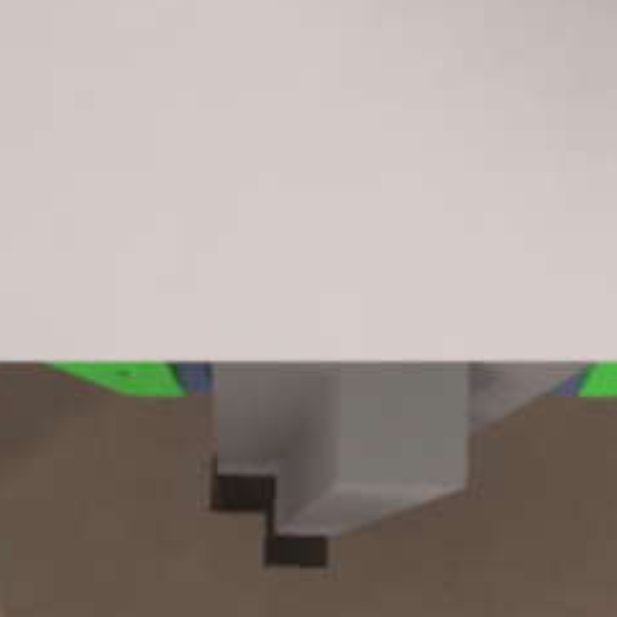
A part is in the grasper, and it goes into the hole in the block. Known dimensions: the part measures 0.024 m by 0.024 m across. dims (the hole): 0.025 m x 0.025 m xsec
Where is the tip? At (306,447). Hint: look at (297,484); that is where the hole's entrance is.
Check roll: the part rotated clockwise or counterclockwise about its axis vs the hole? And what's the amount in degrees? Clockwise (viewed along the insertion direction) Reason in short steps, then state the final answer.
Across its tip, its midline runs from (219,444) to (393,450)
Matched to the hole, that would run from (219,444) to (393,450)
So it's rolled about 0°
Answer: 0°

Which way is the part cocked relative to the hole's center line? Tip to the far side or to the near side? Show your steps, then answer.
Tip at (306,447)
50 mm back along its center line: (334,404)
If it were straight, that would be at (301,273)
The difference has a component of 122.9 px to the near side
At about 8.64 px/mm, that's 122.9 / 8.64 = 14.2 mm
Its rear end leans asin(14.2 / 50) = 16° that way, so its tip points to the far side
Answer: far side

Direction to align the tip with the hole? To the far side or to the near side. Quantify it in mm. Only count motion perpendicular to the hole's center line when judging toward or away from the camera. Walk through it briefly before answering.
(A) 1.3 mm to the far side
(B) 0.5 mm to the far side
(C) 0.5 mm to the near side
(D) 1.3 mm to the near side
Tip at (306,447), hole at (297,484)
Gap along the axis ≈ 11.1 mm
Pushed straight in, it lands at (307,475)
Its miss has a component of 8.5 px to the far side
Scale that way ≈ 6.5 px/mm
Offset = 8.5 / 6.5 = 1.3 mm
Answer: D

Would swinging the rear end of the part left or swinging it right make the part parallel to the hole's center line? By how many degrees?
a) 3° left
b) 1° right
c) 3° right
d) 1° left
a

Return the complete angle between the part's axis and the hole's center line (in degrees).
17
